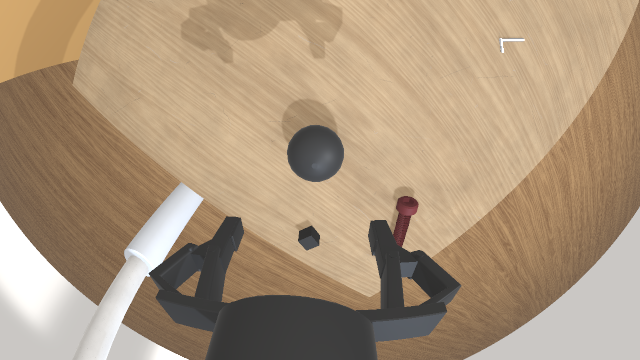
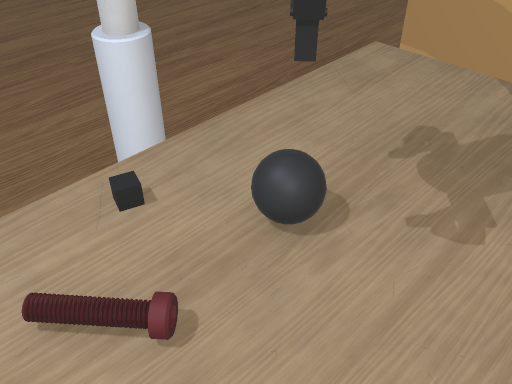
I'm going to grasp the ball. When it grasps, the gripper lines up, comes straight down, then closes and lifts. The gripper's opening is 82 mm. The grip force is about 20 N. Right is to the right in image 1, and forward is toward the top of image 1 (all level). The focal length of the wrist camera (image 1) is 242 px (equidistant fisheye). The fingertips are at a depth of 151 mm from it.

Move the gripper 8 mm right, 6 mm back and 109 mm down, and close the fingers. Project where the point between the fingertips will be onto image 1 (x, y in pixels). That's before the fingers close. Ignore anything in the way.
(319, 163)

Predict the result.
It slips out of the fingers as they lift.
